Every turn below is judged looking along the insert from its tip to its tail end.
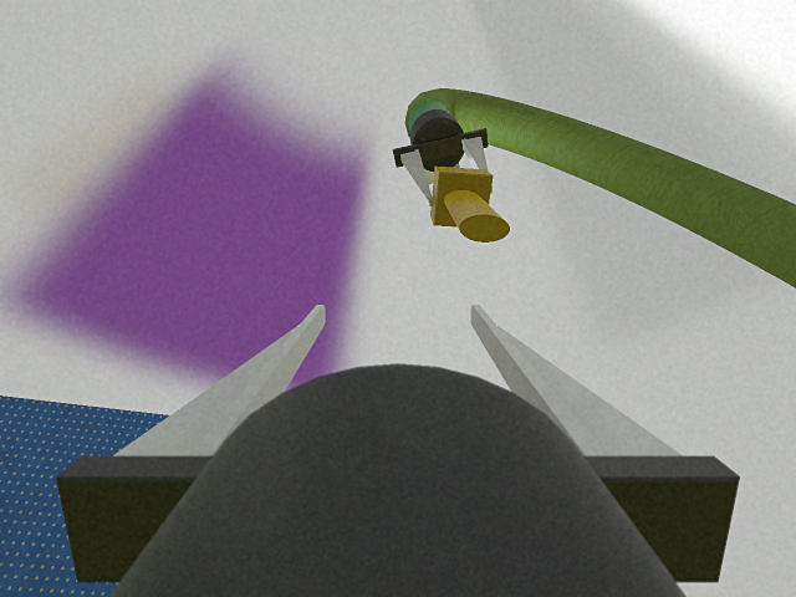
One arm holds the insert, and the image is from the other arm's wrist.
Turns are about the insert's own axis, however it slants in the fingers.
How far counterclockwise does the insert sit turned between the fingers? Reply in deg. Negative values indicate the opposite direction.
-16
